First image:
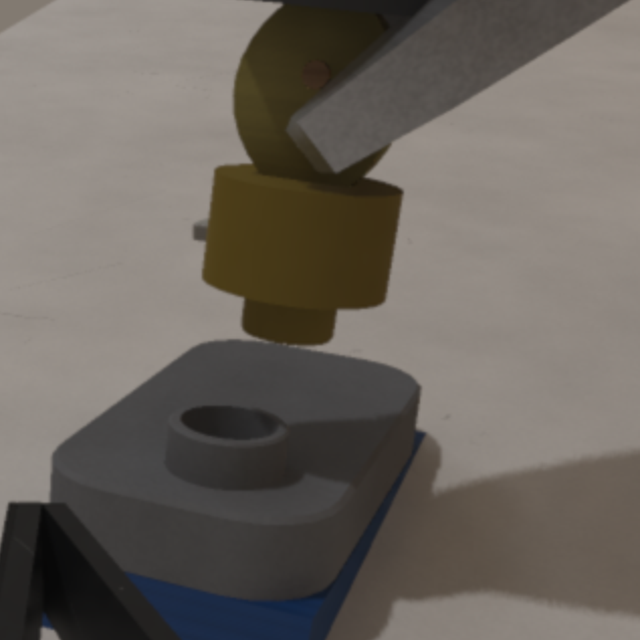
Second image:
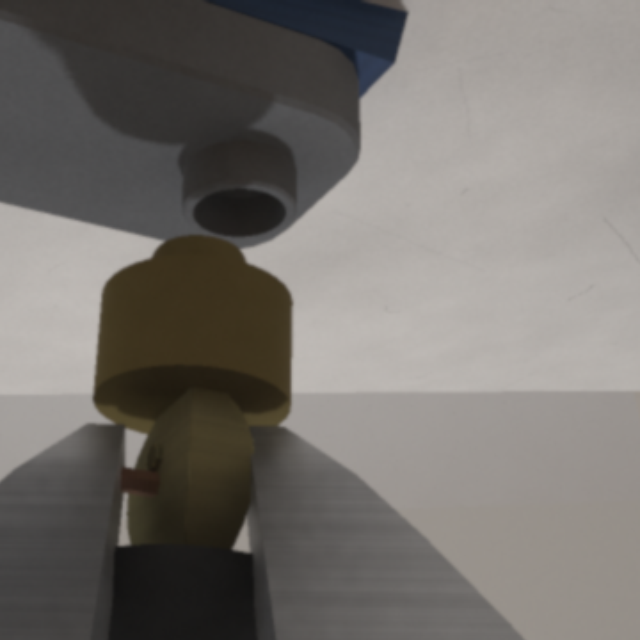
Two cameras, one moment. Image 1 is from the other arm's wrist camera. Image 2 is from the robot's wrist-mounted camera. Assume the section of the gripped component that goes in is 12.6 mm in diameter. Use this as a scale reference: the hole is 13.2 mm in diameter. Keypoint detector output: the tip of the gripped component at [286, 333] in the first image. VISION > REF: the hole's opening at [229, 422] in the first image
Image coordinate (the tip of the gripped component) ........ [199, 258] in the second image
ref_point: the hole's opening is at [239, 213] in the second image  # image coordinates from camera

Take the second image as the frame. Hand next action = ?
Move the gripped component 5.4 mm right and 7.5 mm farther from the camera. Then guide it straight in.
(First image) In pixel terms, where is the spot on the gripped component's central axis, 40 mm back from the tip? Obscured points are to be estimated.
[329, 27]
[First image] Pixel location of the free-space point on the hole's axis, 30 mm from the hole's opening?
[251, 199]
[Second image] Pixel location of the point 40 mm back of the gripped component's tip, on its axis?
[183, 555]
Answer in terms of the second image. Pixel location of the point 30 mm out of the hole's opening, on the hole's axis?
[239, 414]
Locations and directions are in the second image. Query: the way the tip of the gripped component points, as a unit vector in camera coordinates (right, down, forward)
[0.05, -0.94, 0.34]
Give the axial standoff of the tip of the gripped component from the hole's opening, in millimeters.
11.1 mm
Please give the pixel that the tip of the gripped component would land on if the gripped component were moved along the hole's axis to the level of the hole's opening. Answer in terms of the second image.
[200, 185]
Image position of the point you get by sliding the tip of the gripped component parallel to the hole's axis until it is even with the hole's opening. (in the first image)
[277, 410]
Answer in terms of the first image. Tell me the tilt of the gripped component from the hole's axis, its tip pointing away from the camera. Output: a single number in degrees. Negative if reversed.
-2.1
